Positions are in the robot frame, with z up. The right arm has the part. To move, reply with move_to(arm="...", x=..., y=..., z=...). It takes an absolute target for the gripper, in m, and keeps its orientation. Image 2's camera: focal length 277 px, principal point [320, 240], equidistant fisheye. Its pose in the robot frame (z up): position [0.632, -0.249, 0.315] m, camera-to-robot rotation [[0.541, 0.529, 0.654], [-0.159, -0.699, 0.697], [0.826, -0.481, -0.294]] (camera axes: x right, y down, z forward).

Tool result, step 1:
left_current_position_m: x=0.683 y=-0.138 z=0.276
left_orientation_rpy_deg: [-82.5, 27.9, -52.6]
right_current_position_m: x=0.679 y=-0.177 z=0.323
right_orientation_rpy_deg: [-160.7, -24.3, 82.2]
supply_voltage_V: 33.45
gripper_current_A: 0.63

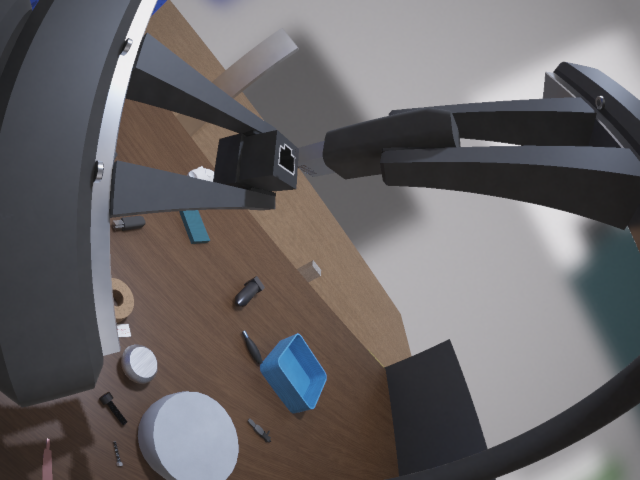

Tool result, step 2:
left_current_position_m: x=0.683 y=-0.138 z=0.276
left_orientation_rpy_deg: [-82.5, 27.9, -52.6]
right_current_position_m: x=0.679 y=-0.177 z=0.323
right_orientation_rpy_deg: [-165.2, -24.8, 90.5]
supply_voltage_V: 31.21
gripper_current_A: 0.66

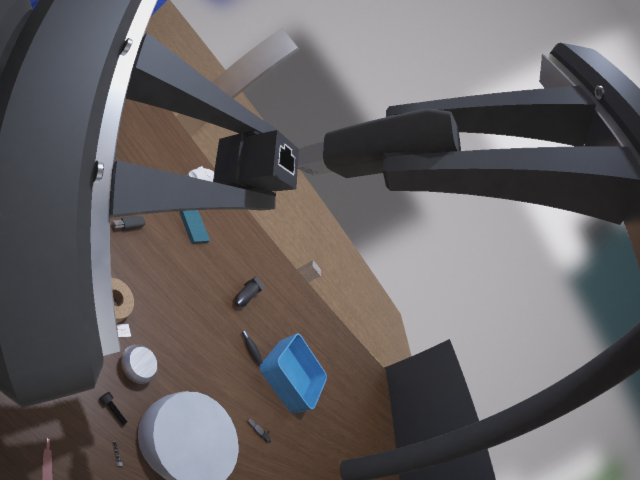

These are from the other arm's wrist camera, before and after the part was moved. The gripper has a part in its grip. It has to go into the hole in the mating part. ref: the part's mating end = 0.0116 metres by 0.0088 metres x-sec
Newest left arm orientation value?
[-82.5, 27.9, -52.6]

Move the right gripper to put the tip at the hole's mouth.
move_to(arm="right", x=0.678, y=-0.168, z=0.316)

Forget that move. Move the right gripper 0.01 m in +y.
move_to(arm="right", x=0.679, y=-0.167, z=0.323)
